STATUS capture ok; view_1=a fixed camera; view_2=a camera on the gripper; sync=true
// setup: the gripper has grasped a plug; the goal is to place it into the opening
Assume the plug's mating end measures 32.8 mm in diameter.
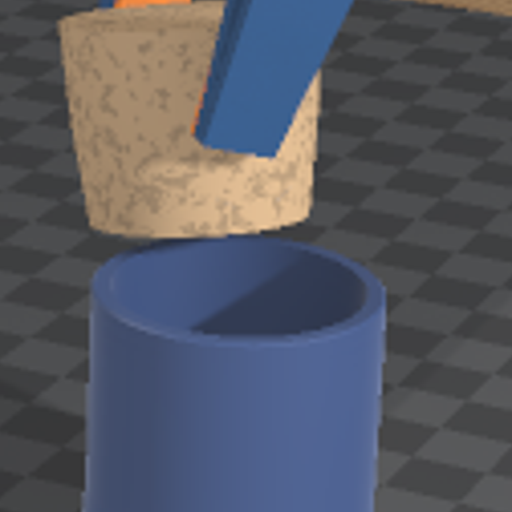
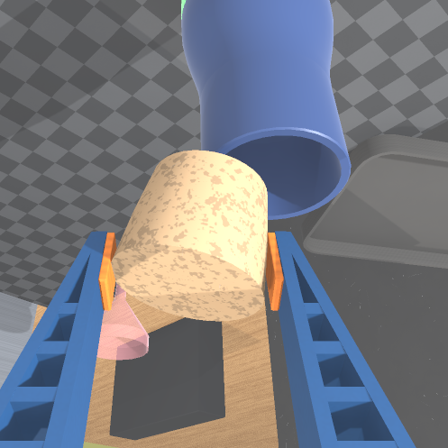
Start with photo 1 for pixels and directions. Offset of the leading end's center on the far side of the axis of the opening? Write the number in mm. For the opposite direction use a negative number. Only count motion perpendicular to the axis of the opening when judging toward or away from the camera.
+16.1

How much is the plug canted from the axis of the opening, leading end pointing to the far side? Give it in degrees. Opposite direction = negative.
-11

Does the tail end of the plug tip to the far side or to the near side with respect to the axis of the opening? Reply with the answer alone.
far side

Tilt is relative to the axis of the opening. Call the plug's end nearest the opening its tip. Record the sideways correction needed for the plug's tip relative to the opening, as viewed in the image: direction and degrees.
Left, 5°

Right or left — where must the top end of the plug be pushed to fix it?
It must be pushed to the right.
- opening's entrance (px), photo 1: [238, 286]
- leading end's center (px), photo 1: [199, 217]
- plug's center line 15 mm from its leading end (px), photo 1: [193, 108]
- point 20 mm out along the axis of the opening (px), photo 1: [244, 143]
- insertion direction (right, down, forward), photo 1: [0.01, 0.93, 0.37]
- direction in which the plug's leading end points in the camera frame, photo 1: [0.07, 0.98, 0.17]
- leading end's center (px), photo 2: [209, 188]
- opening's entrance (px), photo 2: [275, 179]
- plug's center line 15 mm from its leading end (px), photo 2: [197, 238]
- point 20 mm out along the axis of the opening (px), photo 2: [283, 246]
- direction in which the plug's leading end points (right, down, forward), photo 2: [0.21, -0.78, 0.59]
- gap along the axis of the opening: 3.3 mm
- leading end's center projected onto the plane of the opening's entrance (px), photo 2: [209, 178]
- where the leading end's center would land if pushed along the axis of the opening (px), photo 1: [198, 240]

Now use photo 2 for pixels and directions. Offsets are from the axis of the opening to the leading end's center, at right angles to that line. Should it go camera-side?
No.

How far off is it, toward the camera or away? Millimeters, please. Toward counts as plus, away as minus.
+2.5 mm
